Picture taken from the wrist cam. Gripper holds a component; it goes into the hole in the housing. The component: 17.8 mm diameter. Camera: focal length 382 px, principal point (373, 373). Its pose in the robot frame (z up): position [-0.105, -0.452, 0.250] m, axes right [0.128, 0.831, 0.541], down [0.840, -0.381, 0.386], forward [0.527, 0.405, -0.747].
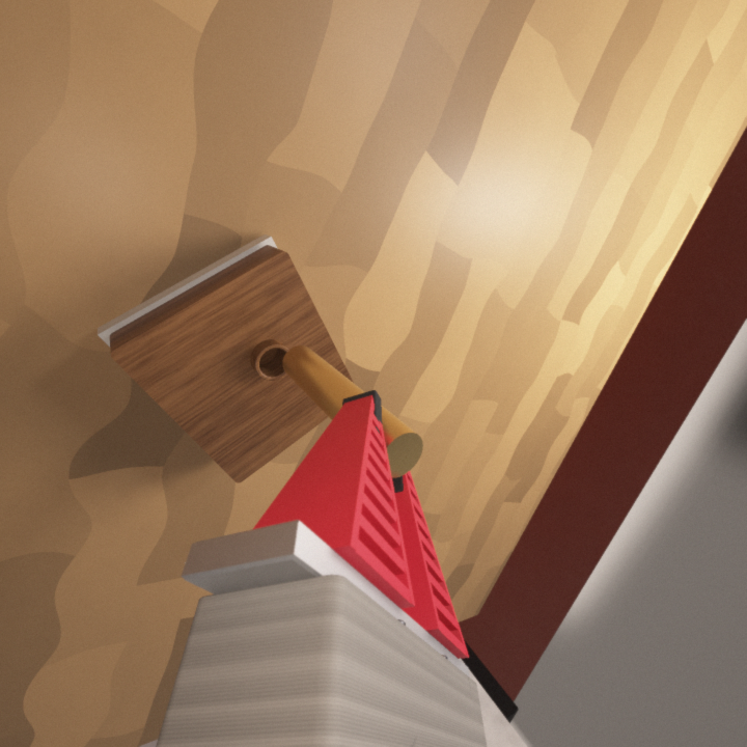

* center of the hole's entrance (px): (274, 363)
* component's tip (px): (298, 361)
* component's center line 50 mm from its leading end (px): (344, 402)
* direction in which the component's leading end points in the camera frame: [-0.53, -0.37, 0.76]
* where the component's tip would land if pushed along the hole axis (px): (279, 344)

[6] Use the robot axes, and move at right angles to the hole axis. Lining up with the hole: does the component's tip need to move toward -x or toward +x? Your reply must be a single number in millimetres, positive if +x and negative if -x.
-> 10

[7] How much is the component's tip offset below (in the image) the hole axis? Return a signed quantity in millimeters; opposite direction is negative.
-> -11

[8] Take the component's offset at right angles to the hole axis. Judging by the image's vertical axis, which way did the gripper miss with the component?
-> Up

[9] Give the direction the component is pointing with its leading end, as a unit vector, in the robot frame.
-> [0.02, 0.01, -1.00]

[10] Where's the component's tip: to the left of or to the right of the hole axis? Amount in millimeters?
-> right, 4 mm

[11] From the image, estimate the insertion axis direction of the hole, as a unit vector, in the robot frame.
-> [0.00, 0.00, -1.00]
